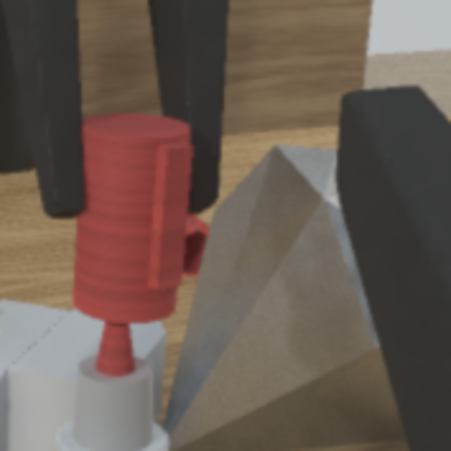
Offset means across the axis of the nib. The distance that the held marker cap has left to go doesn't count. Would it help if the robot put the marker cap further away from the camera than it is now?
No
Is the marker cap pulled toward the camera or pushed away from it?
pushed
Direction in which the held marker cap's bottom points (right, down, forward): [-0.05, 0.94, 0.35]
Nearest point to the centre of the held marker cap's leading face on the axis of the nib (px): (117, 309)
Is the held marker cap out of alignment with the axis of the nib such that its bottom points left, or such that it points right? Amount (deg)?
1° left
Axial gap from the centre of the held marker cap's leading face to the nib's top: 2.4 mm
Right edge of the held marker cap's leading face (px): (176, 308)
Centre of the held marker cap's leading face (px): (124, 305)
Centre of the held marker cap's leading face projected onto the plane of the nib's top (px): (123, 317)
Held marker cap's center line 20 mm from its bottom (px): (130, 201)
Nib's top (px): (117, 321)
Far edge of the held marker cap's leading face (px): (124, 287)
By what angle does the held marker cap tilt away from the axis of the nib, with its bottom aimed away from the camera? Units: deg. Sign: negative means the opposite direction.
-1
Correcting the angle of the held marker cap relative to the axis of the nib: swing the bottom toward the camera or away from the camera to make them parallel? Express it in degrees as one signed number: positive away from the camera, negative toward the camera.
1
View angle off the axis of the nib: 67°
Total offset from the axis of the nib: 2.4 mm
